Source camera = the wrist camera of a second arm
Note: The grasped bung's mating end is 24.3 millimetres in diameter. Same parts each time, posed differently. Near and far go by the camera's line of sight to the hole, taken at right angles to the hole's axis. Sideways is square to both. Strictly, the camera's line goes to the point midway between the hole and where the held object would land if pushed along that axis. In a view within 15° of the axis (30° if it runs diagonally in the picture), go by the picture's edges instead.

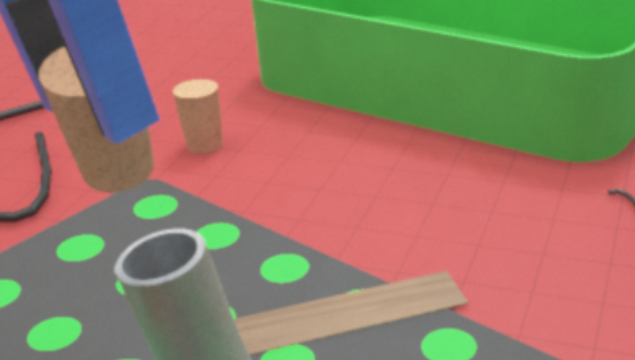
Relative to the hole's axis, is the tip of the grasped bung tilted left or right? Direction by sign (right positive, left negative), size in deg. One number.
-4

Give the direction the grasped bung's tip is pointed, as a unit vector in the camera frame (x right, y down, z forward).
[0.02, 0.67, 0.74]

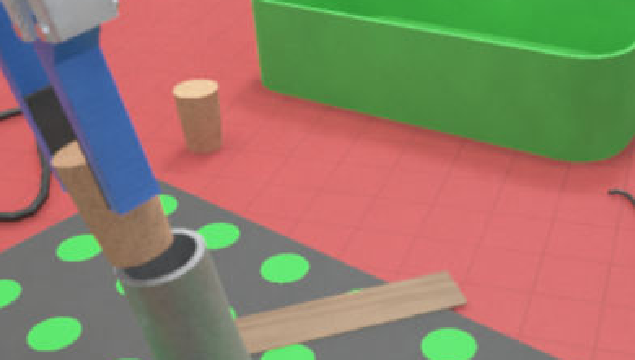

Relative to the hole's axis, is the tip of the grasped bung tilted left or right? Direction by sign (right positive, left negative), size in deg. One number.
+2

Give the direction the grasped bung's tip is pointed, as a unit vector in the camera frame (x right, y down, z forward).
[0.26, 0.83, 0.50]

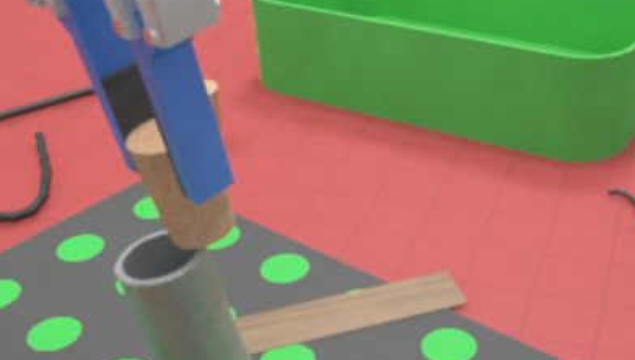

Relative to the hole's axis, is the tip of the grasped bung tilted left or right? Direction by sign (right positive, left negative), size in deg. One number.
0

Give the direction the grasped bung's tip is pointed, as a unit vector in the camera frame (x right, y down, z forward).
[0.19, 0.79, 0.59]
